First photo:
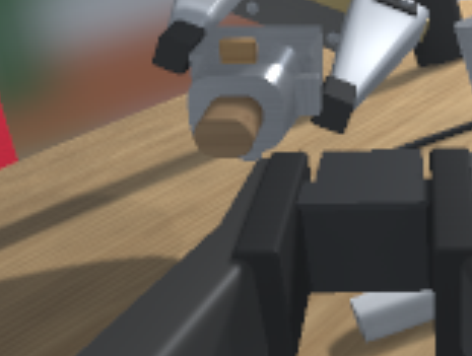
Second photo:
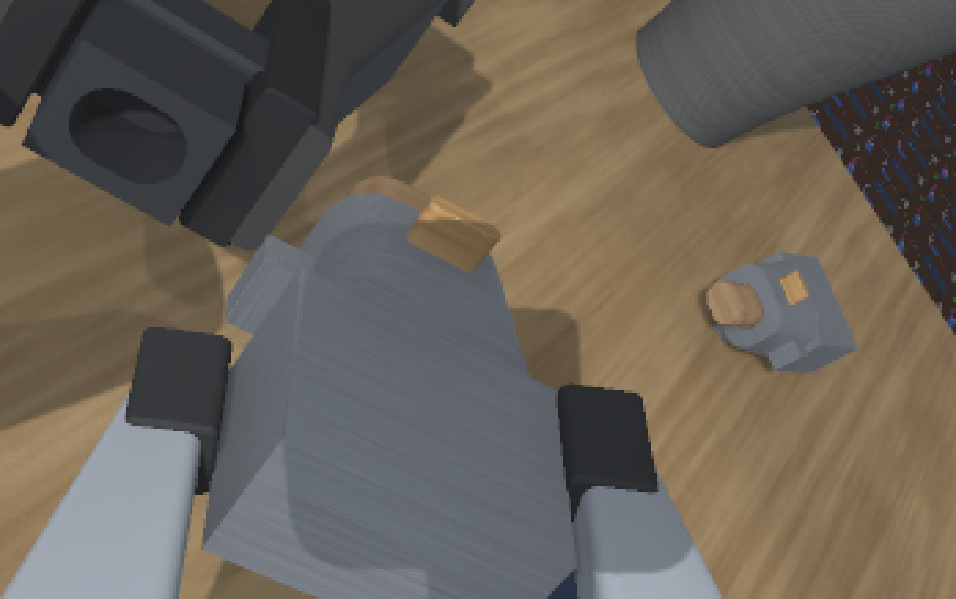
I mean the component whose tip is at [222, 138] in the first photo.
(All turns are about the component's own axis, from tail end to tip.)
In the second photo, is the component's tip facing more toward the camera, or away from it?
away

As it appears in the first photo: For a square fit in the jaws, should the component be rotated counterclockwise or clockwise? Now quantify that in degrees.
clockwise, 21°
